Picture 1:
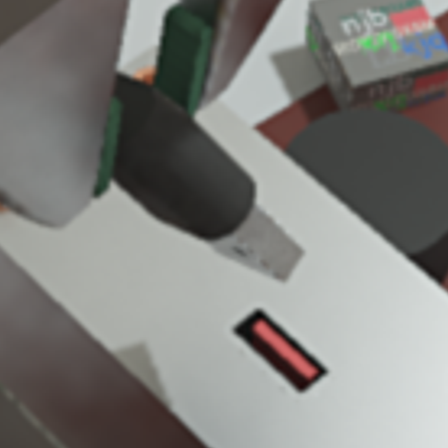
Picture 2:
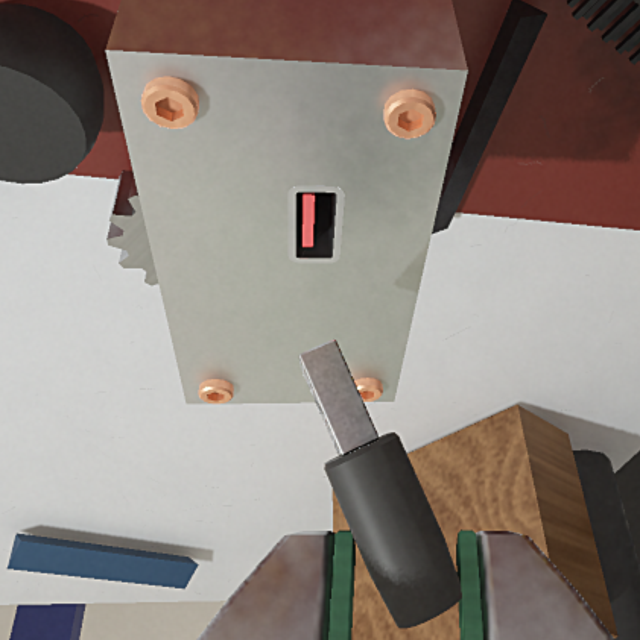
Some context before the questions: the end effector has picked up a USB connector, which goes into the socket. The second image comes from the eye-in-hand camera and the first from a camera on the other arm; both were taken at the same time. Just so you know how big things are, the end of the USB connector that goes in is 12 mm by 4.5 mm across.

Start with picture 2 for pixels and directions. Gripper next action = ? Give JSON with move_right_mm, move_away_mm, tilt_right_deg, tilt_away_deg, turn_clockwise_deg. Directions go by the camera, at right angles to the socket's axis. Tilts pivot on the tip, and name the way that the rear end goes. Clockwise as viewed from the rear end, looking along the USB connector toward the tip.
{"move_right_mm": -0.1, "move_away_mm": -4.2, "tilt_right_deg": -23, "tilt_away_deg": -26, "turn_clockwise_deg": 7}
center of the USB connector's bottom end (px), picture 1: [261, 252]
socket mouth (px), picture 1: [279, 350]
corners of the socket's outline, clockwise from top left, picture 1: [229, 329], [259, 306], [330, 371], [301, 395]
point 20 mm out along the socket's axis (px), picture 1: [290, 256]
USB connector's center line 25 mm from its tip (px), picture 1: [134, 134]
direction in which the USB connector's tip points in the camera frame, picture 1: [0.54, 0.42, 0.73]
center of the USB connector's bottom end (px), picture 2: [316, 353]
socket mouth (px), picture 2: [315, 226]
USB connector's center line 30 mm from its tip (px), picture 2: [424, 598]
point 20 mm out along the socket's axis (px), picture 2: [316, 359]
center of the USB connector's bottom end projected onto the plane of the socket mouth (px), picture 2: [315, 248]
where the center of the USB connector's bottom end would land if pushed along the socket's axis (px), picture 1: [254, 329]
